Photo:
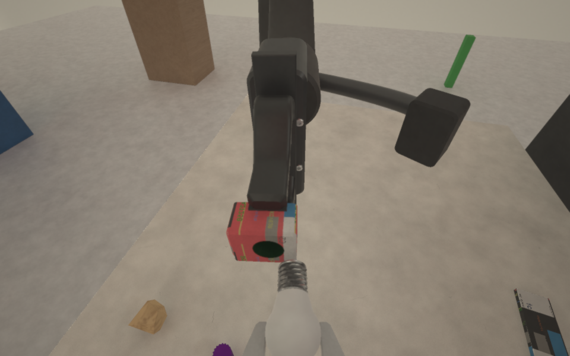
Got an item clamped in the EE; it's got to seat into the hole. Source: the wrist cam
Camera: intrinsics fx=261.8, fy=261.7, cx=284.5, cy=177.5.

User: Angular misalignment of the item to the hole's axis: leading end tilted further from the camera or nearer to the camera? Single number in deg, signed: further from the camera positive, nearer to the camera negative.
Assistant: 2
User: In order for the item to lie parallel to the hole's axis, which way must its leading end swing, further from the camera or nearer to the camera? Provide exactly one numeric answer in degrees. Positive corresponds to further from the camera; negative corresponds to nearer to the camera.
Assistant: -2
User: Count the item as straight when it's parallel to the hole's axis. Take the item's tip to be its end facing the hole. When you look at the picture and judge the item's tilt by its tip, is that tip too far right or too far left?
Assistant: The tip is too far left.
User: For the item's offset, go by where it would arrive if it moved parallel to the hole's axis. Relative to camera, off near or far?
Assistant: Far
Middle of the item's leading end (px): (292, 266)
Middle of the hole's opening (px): (268, 249)
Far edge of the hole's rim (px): (268, 258)
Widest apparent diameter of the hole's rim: 32 px
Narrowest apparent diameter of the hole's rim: 17 px
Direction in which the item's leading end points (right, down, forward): [0.01, -0.67, 0.74]
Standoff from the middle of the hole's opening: 4.5 mm
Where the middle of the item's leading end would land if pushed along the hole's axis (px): (292, 256)
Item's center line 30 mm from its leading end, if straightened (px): (288, 351)
